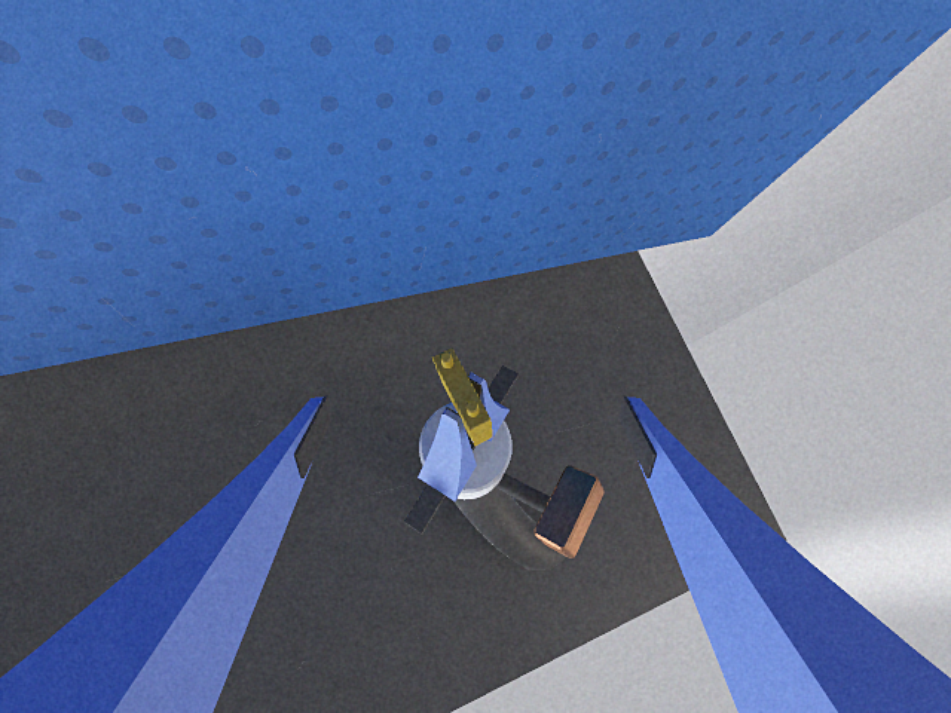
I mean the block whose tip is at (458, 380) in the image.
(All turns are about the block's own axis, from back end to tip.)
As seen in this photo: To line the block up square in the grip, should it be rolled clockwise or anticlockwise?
Anticlockwise
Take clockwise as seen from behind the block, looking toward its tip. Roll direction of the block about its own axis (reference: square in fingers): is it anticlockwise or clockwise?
Anticlockwise
